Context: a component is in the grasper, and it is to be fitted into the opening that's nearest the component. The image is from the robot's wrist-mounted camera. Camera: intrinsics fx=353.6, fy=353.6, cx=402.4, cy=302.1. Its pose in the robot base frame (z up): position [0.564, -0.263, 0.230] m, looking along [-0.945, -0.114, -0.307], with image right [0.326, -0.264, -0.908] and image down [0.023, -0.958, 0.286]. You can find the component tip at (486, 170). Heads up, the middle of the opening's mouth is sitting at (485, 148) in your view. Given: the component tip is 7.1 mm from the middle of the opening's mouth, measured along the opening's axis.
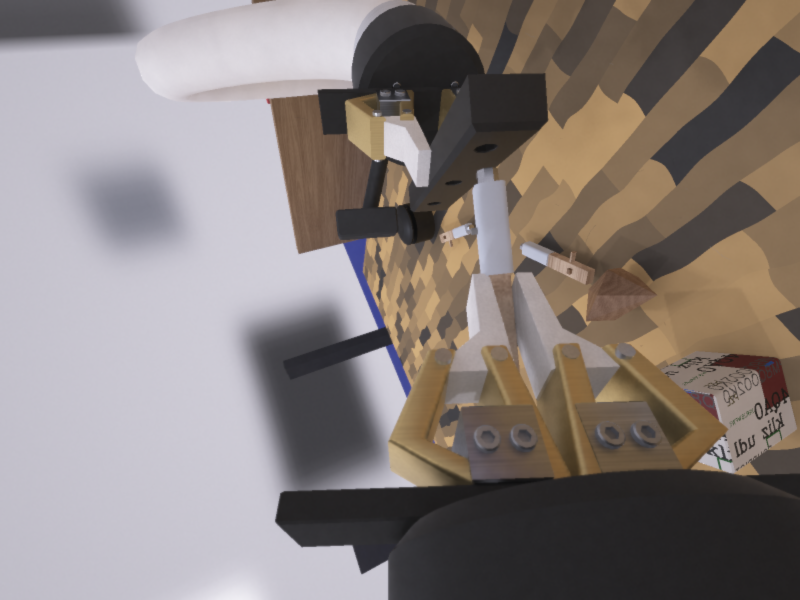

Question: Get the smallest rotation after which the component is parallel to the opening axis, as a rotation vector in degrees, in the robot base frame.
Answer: [-1, 0, 0]
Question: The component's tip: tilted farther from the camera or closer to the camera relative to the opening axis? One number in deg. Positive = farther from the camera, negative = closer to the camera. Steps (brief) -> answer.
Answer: If it were straight, the component would be seen about 74° from end-on
It's seen about 75° from end-on
Its tail end leans 75 - 74 = 1° farther from the camera, so its tip points closer to the camera
=> -1
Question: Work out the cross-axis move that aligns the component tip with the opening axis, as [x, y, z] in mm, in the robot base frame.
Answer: [1.2, 0.1, 0.5]
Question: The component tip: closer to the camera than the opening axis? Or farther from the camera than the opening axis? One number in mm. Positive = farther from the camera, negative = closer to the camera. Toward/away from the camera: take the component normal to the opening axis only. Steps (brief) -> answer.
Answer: Tip at (486, 170), opening at (485, 148)
Gap along the axis ≈ 7.1 mm
Pushed straight in, it lands at (485, 149)
Its miss has a component of 1.3 px farther from the camera
Scale that way ≈ 0.99 px/mm
Offset = 1.3 / 0.99 = 1.3 mm
=> 1.3
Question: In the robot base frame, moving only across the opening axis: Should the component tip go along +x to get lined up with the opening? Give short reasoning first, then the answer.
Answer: Move right ≈ 0.2 mm, along [0.56, -0.15, -0.82]
Move farther from the camera ≈ -1.3 mm, along [-0.83, -0.10, -0.55]
x: 0.2 × 0.56 + -1.3 × -0.83 = 1.2 mm
=> Yes
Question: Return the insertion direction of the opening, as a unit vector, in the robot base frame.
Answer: [0.00, 0.98, -0.19]
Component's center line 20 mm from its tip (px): (492, 227)
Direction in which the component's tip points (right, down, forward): [-0.11, -0.99, -0.06]
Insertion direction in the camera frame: [-0.09, -0.99, -0.06]
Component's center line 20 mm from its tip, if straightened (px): (491, 228)
